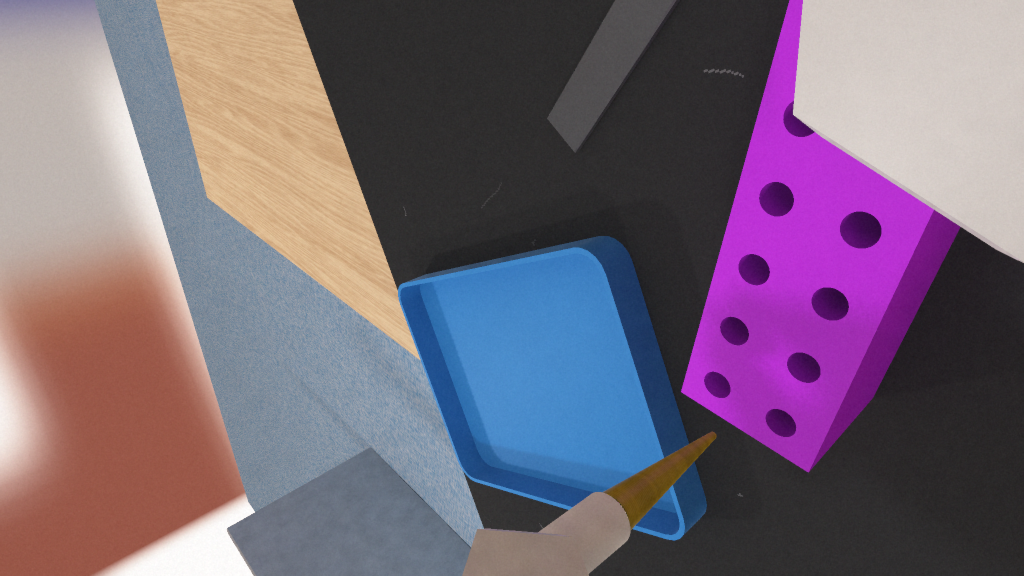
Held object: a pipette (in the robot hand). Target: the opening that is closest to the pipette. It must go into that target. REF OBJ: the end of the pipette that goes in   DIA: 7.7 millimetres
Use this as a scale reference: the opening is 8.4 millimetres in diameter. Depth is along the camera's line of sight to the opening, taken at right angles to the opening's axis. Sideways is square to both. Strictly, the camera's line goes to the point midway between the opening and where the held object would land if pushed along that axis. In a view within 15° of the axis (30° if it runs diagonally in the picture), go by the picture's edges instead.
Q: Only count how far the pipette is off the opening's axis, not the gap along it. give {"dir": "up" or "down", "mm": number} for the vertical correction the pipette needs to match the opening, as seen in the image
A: {"dir": "down", "mm": 2.2}
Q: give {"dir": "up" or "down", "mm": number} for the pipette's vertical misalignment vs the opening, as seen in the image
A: {"dir": "up", "mm": 2.2}
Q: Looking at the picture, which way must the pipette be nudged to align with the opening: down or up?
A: Down
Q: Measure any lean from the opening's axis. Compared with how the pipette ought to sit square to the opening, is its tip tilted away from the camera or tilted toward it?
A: Away from the camera
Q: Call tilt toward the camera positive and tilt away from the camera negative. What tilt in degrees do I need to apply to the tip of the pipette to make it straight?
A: +7.8°
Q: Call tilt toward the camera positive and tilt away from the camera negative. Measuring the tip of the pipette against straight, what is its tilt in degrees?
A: -7.8°
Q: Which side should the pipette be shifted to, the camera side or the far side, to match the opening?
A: The far side, 4.8 mm.
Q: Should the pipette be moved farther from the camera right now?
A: Yes
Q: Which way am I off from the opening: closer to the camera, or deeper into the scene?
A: Closer to the camera.
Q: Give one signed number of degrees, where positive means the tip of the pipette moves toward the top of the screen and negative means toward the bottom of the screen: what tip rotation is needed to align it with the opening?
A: 1.9
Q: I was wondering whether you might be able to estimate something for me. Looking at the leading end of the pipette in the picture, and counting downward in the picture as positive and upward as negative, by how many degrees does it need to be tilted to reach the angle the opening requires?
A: -1.9°
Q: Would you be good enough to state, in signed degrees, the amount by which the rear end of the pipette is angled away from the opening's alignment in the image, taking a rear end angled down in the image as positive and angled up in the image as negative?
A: -1.9°
